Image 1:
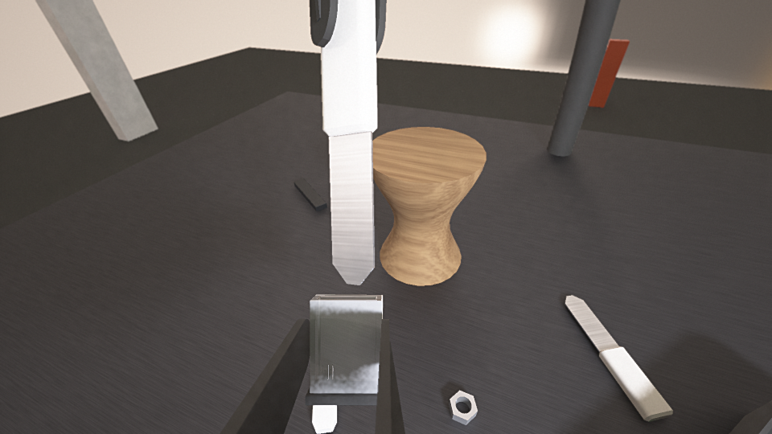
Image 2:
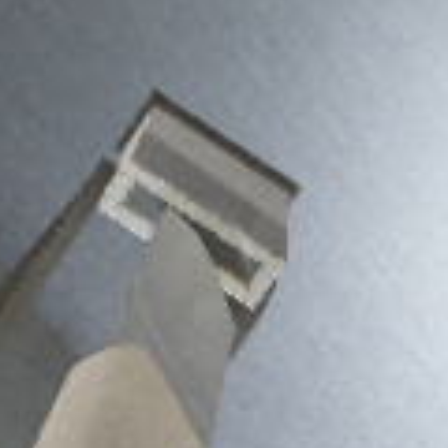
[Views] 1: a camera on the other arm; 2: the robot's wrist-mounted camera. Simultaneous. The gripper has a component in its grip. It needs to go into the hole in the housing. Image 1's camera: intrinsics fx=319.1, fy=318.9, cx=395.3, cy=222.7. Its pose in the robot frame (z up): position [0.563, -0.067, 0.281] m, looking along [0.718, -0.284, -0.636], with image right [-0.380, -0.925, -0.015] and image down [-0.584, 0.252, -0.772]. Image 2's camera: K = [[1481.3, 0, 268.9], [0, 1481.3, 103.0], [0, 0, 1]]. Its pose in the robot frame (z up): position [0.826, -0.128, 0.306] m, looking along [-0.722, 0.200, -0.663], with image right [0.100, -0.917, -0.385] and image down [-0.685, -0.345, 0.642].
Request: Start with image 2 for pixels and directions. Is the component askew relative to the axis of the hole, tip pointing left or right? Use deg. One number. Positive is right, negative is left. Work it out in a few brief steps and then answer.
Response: Tip at (204, 251)
50 mm back along its center line: (161, 390)
If it were straight, that would be at (178, 386)
The difference has a component of 15.3 px left
At about 8.57 px/mm, that's 15.3 / 8.57 = 1.8 mm
Its tail end leans asin(1.8 / 50) = 2° that way, so its tip points right
Answer: 2

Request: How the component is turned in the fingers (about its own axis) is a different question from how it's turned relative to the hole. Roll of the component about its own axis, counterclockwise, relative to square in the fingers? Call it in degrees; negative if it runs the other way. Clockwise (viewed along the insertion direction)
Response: 28

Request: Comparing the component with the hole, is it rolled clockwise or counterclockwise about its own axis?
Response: clockwise
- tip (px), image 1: (353, 284)
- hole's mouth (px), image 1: (347, 297)
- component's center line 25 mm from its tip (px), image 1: (352, 224)
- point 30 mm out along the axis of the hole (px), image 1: (348, 224)
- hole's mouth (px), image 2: (192, 235)
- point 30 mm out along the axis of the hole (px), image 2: (177, 303)
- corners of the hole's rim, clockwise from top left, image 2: (135, 183), (263, 266), (248, 286), (121, 204)
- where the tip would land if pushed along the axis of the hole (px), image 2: (206, 241)
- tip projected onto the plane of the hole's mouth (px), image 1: (353, 297)

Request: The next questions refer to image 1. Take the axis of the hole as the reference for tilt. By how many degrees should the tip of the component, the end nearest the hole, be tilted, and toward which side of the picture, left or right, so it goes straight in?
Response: 2° to the left

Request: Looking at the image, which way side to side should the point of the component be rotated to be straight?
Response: Left
